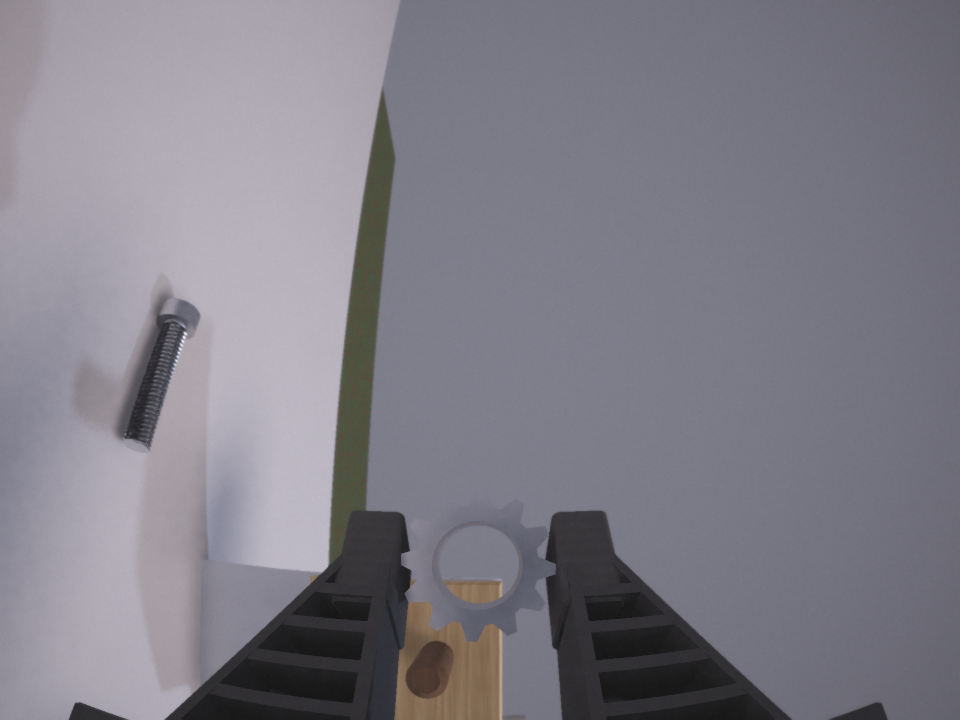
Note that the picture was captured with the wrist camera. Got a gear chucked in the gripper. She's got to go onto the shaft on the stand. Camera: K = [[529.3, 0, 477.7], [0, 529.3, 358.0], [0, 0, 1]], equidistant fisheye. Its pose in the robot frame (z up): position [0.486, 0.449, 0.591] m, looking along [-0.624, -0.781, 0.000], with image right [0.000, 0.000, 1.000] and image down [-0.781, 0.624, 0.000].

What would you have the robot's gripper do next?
Shift the gear 14.2 mm left and 33.4 mm toward the bottom of the picture. Then slide it straight on.

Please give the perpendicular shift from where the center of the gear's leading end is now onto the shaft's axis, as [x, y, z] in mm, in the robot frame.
[-16.3, 29.1, -14.2]

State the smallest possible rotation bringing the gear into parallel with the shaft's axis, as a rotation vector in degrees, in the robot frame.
[1, -1, -1]

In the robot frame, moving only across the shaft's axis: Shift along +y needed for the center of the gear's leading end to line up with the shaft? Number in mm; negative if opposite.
+29.1
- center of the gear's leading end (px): (479, 564)
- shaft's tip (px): (426, 680)
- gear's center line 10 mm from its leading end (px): (477, 565)
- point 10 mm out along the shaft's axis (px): (422, 688)
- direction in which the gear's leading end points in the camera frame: [0.03, 0.37, 0.93]
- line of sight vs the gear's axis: 2 deg

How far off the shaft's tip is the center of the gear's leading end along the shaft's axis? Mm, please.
Unclear when looking along the axis: probably 36 to 53 mm. A look from the side would help.
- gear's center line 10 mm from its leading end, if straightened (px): (479, 564)
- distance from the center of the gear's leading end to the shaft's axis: 36.3 mm
